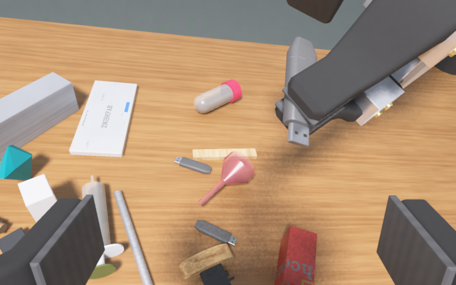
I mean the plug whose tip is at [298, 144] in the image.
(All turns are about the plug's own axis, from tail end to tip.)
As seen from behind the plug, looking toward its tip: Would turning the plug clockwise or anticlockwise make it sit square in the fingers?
Clockwise
